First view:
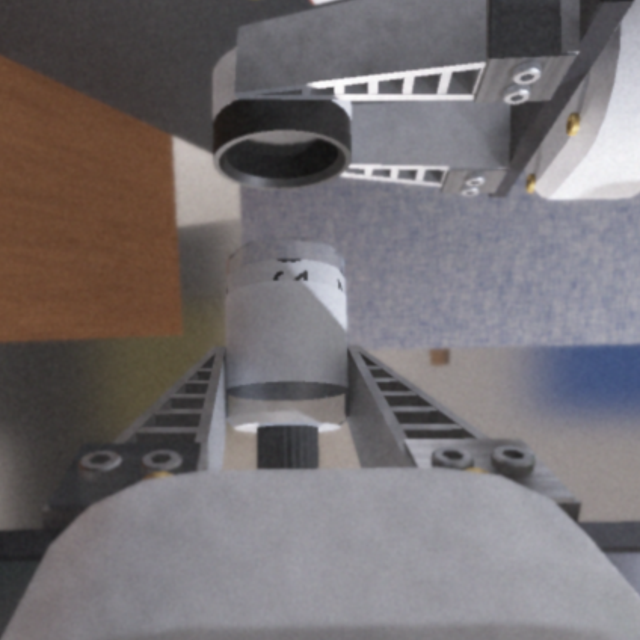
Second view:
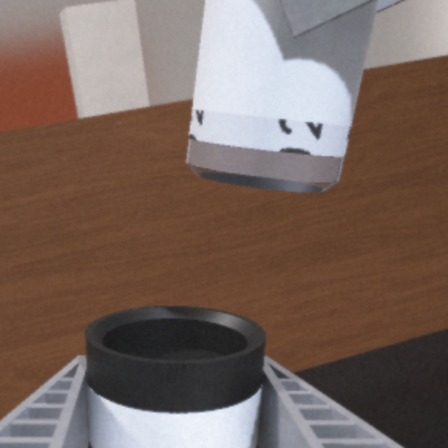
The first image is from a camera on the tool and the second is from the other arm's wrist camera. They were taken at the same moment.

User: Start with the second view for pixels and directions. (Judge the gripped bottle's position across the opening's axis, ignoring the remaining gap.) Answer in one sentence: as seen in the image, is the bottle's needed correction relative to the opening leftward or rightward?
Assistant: Its needed correction is leftward.
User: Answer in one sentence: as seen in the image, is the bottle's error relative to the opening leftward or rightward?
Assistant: Its error is rightward.
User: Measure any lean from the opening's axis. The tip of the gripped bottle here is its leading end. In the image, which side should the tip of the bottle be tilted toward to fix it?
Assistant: Right
